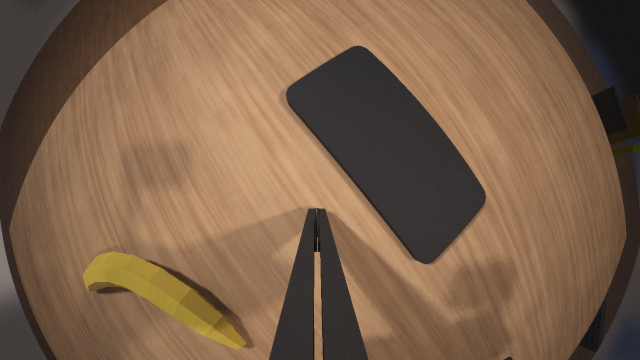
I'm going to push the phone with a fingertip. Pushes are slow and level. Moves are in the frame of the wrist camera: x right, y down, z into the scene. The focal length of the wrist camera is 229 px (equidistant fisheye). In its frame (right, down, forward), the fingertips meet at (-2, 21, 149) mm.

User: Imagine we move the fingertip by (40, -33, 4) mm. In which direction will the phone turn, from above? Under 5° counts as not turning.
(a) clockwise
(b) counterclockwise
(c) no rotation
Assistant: c
